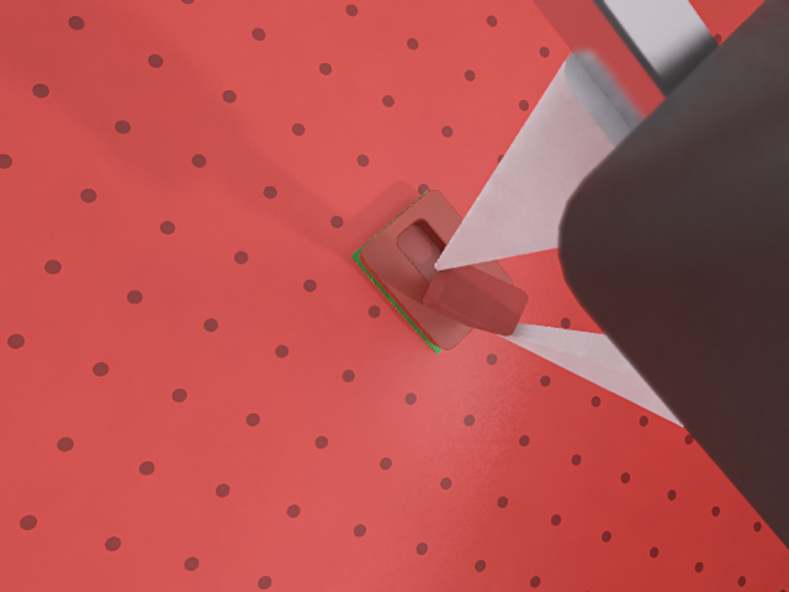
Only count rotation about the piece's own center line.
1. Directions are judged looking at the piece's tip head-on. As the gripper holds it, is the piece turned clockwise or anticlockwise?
clockwise
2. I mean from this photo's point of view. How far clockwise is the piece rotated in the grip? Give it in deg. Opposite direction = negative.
-21.7
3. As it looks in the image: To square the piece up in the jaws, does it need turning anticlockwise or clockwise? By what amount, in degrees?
clockwise, 21.7°
